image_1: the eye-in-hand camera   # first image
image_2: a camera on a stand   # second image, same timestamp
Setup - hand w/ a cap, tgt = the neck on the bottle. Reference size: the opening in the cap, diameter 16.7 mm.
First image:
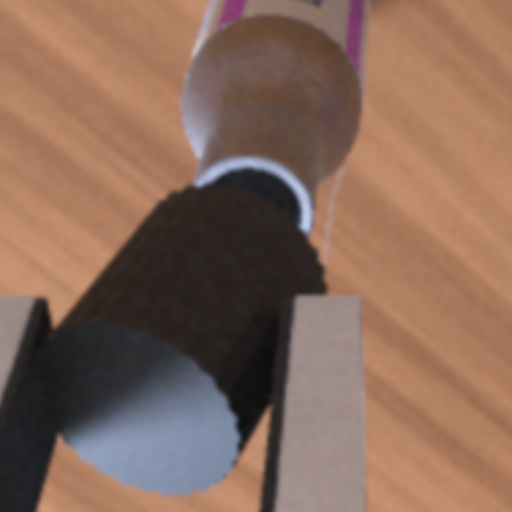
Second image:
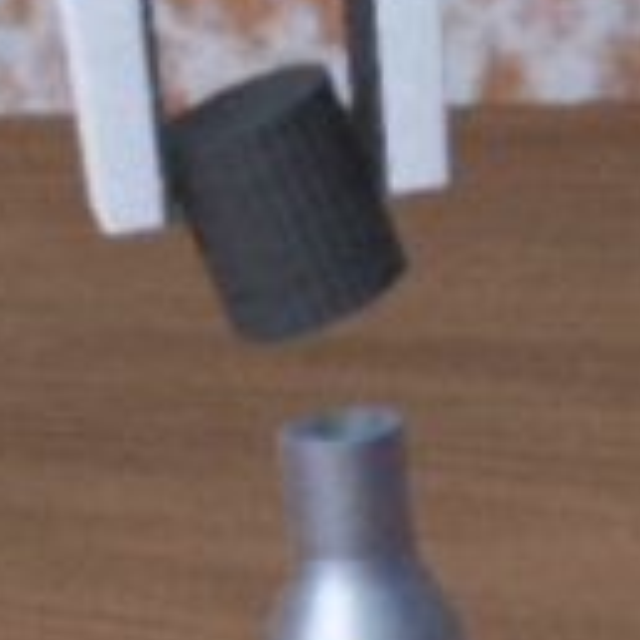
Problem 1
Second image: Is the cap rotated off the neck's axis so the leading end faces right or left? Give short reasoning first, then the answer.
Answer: Leading end at (320, 296)
20 mm back along its center line: (254, 142)
If it were straight, that would be at (301, 125)
The difference has a component of 48.9 px left
At about 8.79 px/mm, that's 48.9 / 8.79 = 5.6 mm
Its tail end leans asin(5.6 / 20) = 16° that way, so its leading end points right
So: right
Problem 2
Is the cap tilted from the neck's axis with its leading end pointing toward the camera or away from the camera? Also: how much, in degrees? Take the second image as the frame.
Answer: away, 7°
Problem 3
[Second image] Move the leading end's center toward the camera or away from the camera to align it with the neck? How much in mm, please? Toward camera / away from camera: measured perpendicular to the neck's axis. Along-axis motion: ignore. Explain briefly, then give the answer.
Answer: The second image: leading end at (320, 296), neck at (339, 424)
The first image: leading end at (234, 268), neck at (251, 213)
Let g be the gap along the axis, d the offset away from the second image's camera, and s the offset to the right in the second image
s ≈ -0.5 mm
In the second image it looks 15.0 mm out along the axis: 0.97 g + 0.25 d = 15.0
In the first image it looks 6.2 mm out along the axis: 0.5 g - 0.86 d - 0.06 s = 6.2
Solving: g = 15.1 mm, d = 1.6 mm
So: toward, 1.6 mm
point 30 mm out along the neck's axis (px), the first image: (222, 360)
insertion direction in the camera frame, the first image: [0.01, -0.56, 0.83]
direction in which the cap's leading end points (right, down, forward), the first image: [0.30, -0.60, 0.74]
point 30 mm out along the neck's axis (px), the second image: (311, 171)
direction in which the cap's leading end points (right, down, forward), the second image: [0.41, 0.82, 0.40]
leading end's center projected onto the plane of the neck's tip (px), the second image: (334, 421)
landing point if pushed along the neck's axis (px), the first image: (248, 200)
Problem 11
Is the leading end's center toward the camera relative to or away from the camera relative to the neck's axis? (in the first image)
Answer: toward
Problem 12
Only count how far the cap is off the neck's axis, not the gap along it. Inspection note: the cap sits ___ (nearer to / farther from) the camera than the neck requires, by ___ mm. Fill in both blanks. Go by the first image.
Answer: Nearer to, 1.6 mm
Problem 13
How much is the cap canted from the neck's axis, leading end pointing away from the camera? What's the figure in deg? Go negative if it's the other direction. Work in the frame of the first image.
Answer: -8
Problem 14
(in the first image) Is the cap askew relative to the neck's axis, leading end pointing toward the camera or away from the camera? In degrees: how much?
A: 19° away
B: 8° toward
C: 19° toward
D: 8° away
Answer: B
